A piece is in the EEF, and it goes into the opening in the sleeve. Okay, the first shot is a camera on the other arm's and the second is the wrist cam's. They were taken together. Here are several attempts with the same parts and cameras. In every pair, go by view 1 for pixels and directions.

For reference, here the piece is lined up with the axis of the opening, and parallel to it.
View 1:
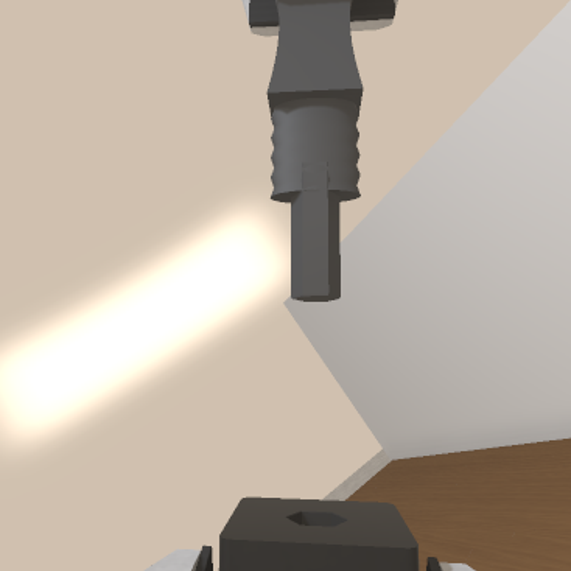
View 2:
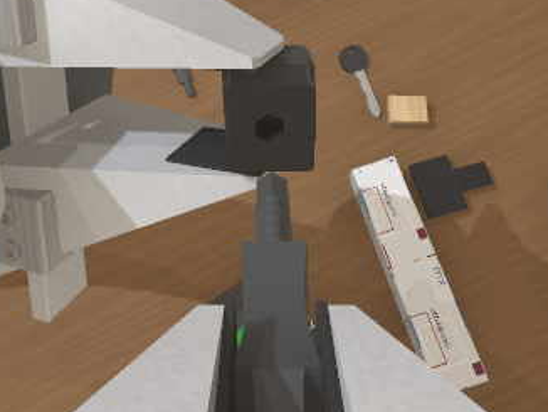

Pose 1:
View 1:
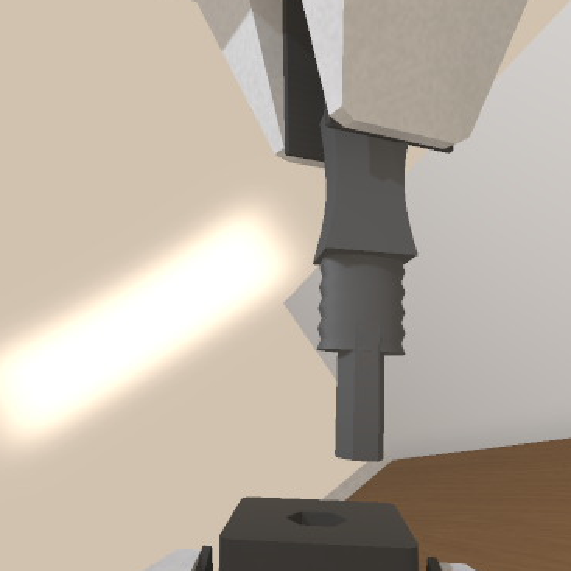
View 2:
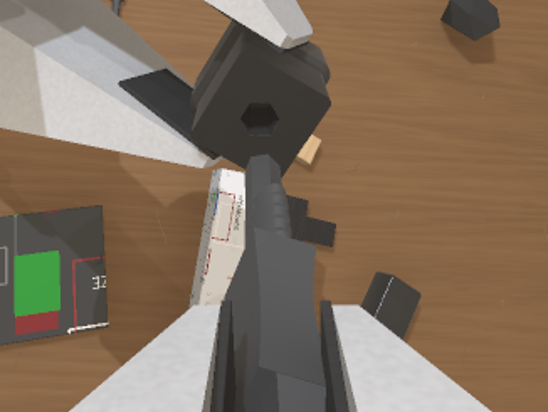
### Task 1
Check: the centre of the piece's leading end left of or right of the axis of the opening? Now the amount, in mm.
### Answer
Right, 4 mm

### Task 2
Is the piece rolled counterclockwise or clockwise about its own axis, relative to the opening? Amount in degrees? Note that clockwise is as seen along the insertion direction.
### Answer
Counterclockwise, 11.2°

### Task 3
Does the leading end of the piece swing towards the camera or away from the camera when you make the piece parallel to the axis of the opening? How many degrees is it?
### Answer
Away, 3.1°

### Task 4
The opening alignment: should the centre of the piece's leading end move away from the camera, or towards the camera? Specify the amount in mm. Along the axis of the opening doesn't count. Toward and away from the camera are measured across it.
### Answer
Towards, 3 mm
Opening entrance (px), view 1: (316, 518)
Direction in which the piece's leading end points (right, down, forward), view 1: [-0.06, 0.98, -0.21]

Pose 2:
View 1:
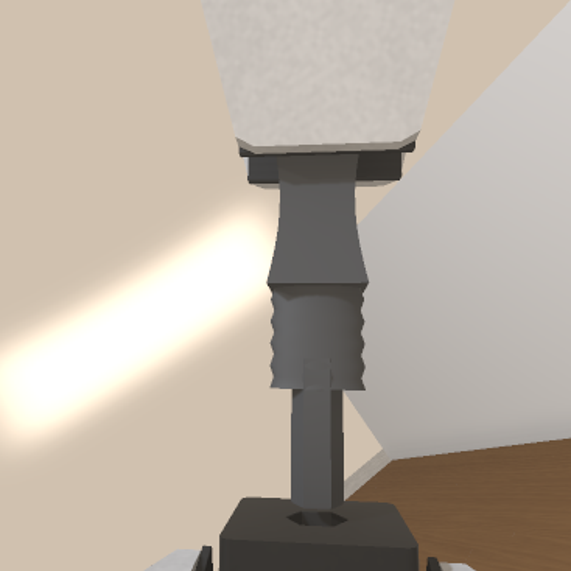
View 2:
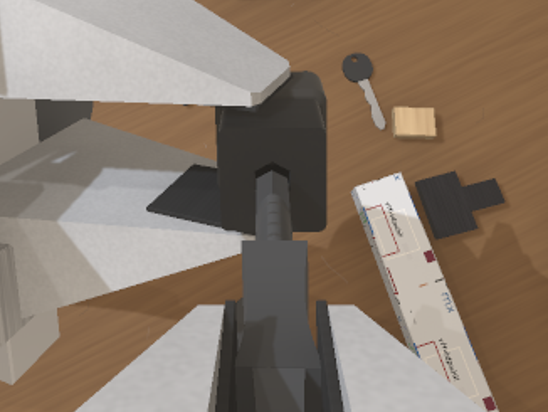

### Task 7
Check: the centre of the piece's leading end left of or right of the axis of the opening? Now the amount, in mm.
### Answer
0 mm

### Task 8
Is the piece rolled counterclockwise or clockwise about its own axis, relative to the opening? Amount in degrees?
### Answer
0.0°

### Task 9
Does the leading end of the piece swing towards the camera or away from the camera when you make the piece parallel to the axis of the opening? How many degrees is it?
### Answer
0.0°

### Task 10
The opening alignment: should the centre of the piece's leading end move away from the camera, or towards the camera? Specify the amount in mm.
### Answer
0 mm
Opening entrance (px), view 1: (316, 518)
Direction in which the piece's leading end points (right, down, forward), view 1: [-0.02, 0.99, -0.16]

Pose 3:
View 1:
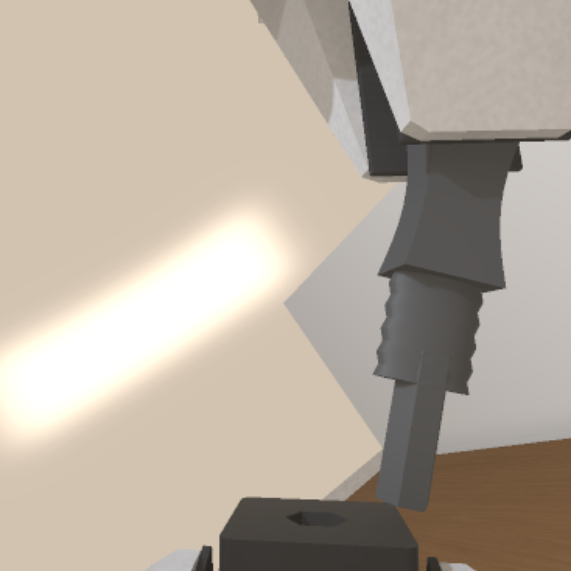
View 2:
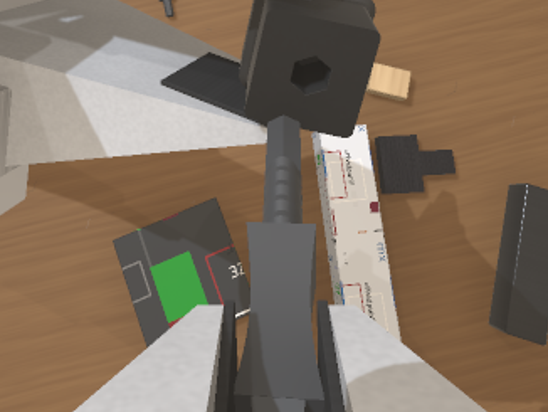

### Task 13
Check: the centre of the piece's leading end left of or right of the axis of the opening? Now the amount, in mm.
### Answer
Right, 8 mm

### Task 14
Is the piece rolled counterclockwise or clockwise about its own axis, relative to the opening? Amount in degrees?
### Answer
Counterclockwise, 14.0°

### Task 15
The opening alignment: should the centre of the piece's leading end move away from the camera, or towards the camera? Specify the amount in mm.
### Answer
Away, 2 mm
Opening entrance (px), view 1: (316, 518)
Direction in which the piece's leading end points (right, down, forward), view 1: [-0.21, 0.97, -0.15]

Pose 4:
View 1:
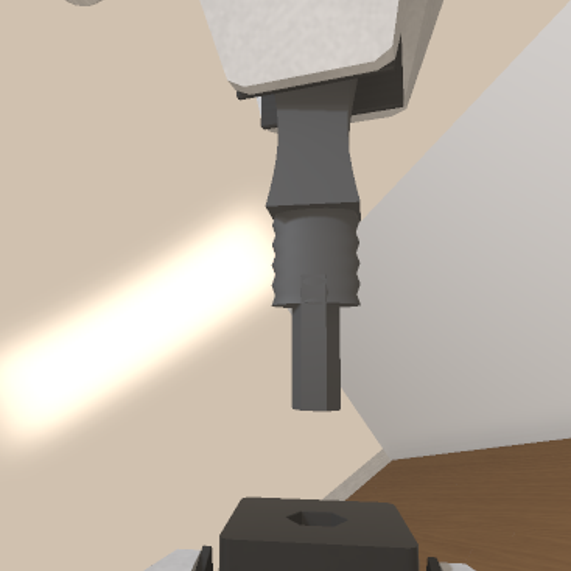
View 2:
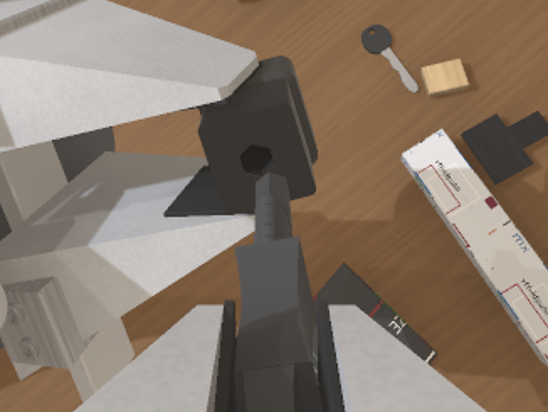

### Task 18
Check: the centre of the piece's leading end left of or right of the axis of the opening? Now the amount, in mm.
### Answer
0 mm

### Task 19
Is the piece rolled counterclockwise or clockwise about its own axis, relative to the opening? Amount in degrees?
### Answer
Clockwise, 4.9°

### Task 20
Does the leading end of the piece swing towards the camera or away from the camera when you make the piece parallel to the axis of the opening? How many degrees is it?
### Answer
0.0°

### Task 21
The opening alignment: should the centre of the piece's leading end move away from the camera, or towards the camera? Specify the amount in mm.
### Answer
Towards, 2 mm
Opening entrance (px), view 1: (316, 518)
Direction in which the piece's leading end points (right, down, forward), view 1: [-0.01, 0.99, -0.16]

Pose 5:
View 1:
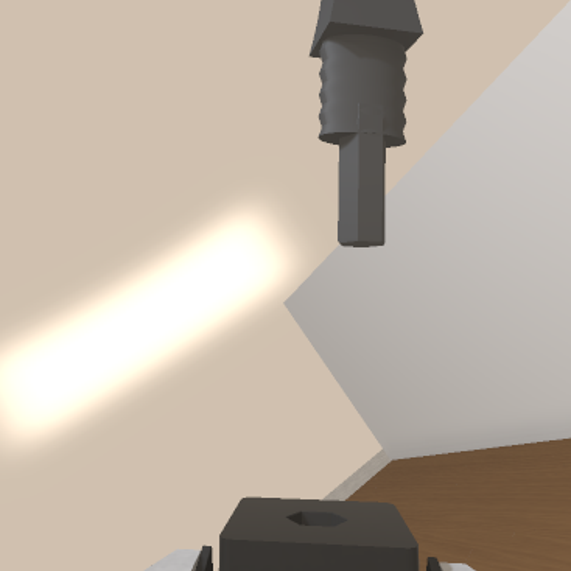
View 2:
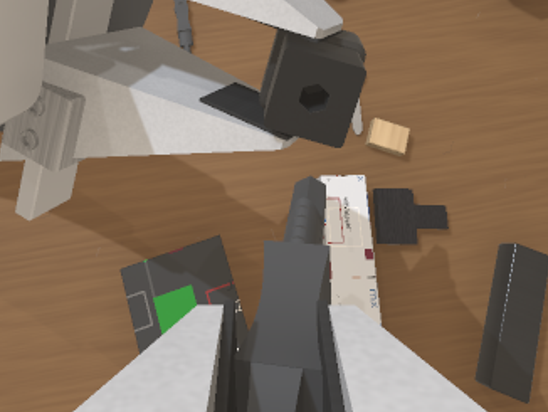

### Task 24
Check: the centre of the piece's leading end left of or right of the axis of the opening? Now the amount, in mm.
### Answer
Right, 5 mm

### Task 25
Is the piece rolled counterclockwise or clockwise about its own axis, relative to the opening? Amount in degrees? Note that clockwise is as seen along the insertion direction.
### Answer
Counterclockwise, 17.1°

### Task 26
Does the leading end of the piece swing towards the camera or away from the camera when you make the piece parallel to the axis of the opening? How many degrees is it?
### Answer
Towards, 5.7°

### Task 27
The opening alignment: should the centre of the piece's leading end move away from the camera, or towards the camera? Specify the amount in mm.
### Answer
0 mm
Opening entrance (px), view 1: (316, 518)
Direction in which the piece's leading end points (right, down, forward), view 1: [-0.02, 1.00, -0.06]
